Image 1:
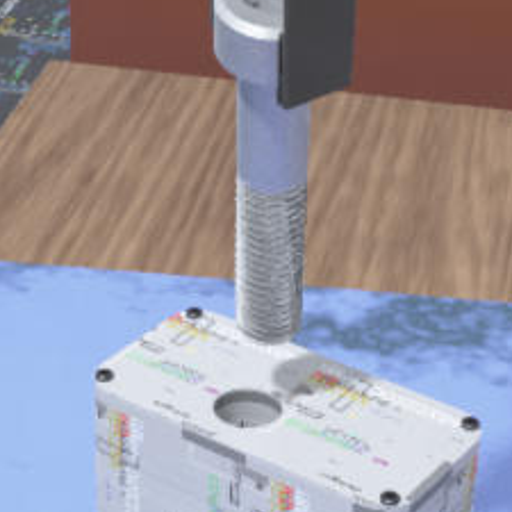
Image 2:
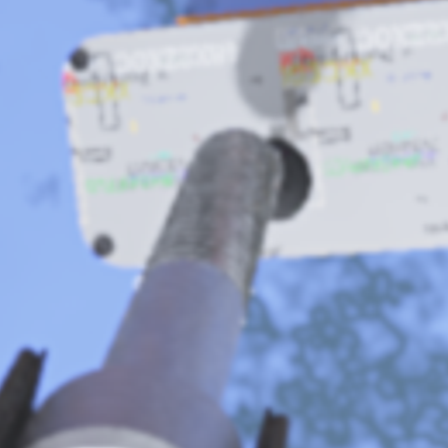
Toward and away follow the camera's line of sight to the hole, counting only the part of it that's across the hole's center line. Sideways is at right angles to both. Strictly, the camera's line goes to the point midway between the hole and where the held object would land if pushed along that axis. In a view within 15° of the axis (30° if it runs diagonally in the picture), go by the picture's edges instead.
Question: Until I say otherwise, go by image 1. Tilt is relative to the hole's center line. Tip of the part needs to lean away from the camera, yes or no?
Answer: No
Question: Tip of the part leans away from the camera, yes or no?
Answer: Yes
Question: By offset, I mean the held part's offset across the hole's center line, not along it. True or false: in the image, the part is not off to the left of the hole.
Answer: True
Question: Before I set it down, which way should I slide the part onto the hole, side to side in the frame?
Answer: Left
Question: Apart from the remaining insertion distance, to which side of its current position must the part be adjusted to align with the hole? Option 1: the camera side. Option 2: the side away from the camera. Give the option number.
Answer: 1
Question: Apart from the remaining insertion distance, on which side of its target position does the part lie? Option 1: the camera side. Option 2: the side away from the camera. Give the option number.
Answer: 2
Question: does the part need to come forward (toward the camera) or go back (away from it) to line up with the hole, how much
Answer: forward, 5 mm
